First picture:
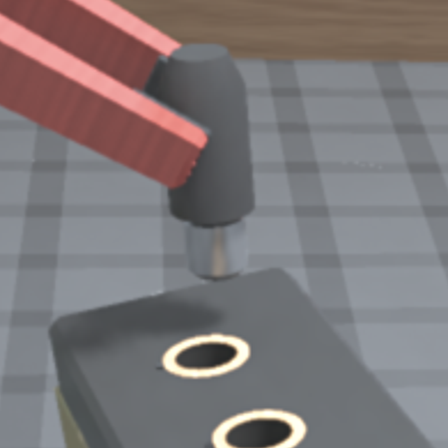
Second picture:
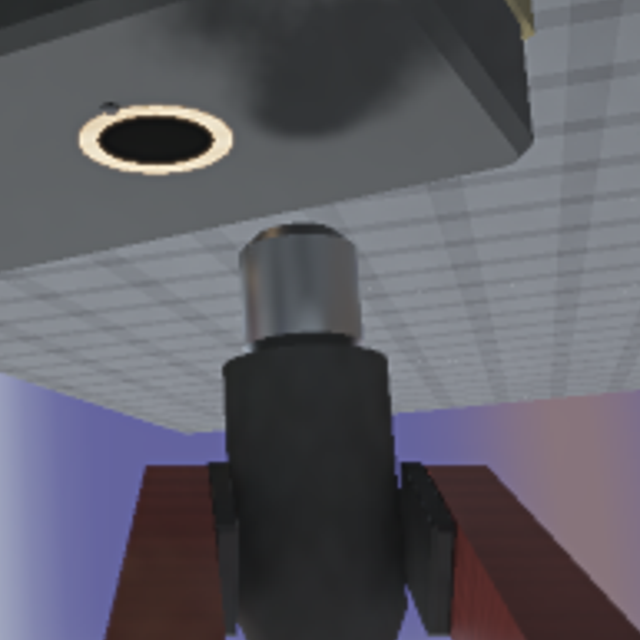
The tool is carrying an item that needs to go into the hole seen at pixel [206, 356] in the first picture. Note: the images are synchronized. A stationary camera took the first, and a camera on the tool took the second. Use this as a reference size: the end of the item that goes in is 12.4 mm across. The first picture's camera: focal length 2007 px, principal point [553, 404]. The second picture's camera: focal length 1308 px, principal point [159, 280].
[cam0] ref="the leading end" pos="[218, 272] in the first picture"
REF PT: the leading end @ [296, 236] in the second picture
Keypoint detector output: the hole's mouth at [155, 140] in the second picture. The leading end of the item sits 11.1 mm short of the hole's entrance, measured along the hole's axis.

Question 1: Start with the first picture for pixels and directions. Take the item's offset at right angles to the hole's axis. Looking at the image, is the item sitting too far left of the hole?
No
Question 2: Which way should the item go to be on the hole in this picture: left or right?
left
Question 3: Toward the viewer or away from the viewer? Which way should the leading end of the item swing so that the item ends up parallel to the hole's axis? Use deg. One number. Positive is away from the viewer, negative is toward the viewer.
+0.8
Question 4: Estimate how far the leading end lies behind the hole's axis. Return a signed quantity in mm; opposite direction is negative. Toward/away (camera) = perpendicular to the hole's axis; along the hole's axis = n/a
+14
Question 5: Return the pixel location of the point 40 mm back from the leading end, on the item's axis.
[201, 81]
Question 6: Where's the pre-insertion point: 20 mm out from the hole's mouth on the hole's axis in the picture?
[192, 264]
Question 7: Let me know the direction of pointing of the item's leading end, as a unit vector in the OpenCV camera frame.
[0.00, 0.89, 0.46]
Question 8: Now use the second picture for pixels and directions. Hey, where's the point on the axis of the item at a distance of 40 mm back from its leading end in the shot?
[320, 623]
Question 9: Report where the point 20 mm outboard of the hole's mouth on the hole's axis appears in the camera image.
[155, 314]
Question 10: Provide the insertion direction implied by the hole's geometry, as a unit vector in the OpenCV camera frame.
[0.00, -0.94, 0.33]
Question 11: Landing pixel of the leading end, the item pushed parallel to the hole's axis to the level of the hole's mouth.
[292, 141]
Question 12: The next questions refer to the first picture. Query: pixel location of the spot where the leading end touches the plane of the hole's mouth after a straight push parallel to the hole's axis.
[225, 321]
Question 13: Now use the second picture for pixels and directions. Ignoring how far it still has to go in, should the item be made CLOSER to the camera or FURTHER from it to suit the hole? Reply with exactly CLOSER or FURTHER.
CLOSER
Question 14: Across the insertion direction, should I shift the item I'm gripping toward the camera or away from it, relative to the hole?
I should shift it toward the camera.
